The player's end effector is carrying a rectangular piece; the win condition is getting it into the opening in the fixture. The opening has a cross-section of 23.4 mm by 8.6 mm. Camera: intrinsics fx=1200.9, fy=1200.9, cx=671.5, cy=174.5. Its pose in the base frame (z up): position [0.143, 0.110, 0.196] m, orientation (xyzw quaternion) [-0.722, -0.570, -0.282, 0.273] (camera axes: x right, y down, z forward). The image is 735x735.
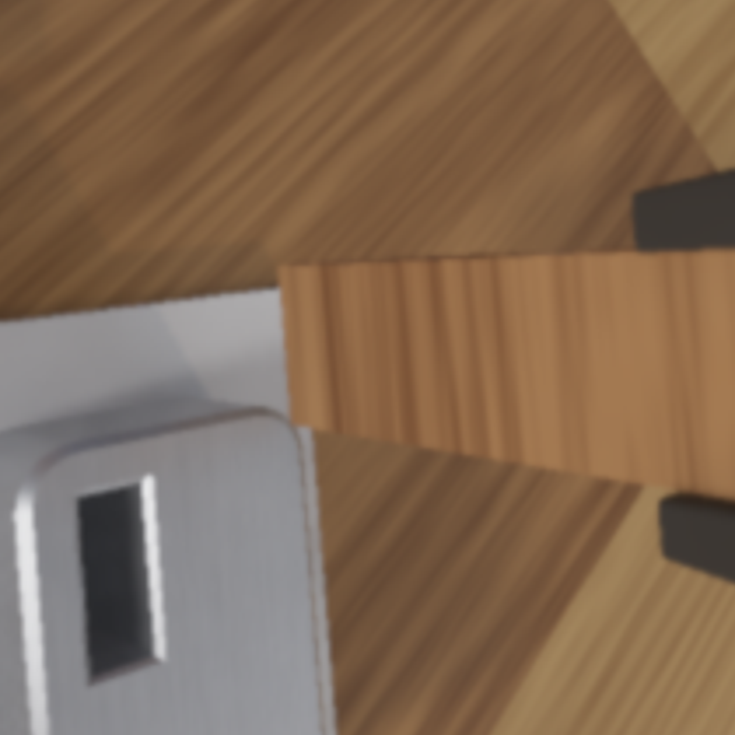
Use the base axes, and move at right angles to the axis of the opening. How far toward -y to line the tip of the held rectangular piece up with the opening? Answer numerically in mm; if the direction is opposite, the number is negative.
32.7

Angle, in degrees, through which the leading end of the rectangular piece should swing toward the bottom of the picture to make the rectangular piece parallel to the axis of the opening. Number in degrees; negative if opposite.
1

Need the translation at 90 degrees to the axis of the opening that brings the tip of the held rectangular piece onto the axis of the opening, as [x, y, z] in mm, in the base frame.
[22.3, -32.7, 0.0]

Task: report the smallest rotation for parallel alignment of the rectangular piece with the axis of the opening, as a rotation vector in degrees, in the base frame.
[-2, 1, 0]

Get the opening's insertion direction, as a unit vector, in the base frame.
[0.00, 0.00, -1.00]

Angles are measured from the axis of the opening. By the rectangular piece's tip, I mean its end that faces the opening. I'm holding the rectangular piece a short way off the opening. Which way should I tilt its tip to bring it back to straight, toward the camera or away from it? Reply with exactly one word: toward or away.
toward

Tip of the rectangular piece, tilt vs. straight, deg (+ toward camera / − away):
-2°

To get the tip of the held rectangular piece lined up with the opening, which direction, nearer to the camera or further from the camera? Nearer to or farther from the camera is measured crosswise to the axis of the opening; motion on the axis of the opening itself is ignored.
Nearer

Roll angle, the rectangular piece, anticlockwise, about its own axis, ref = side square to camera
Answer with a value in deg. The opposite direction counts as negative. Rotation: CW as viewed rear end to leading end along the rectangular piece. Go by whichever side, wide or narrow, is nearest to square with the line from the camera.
11
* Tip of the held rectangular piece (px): (310, 341)
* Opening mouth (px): (119, 578)
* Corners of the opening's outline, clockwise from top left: (78, 497), (145, 482), (159, 657), (92, 679)
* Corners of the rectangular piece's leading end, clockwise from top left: (277, 266), (330, 260), (342, 414), (290, 425)
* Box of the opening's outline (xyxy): [78, 482, 159, 679]
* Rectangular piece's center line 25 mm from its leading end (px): (399, 346)
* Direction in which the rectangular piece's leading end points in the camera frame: [-0.69, 0.07, 0.72]
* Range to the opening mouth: 18.2 cm
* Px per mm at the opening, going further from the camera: 7.5
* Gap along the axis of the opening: 2.1 mm
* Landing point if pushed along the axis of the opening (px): (303, 341)
